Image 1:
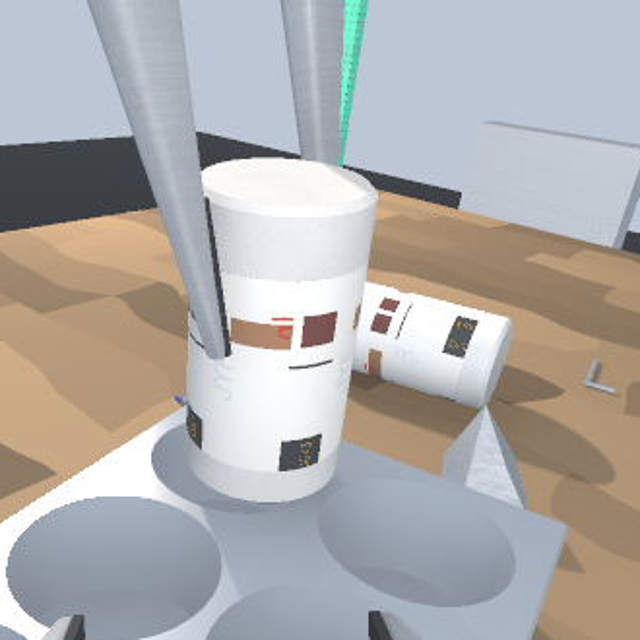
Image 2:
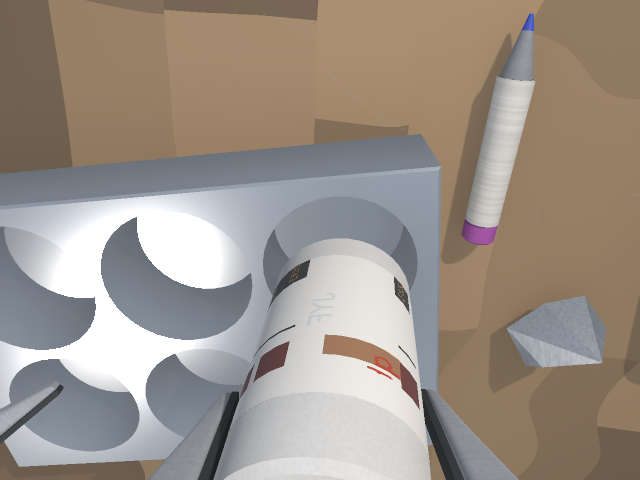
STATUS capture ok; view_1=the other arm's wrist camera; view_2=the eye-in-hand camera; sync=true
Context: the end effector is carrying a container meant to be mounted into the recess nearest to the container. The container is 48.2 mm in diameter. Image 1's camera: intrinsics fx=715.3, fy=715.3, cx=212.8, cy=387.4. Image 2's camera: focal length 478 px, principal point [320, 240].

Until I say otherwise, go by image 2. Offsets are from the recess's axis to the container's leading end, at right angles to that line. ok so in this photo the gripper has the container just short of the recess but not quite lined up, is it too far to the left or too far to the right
too far to the right

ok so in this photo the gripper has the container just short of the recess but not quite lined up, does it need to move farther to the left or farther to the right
farther to the left

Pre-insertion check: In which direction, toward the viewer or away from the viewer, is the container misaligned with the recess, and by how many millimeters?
Away from the viewer, 8.5 mm

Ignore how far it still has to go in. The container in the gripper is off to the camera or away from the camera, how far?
Away from the camera, 8.5 mm.

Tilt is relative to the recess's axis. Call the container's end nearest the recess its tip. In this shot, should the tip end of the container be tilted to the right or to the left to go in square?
It should be tilted to the left.
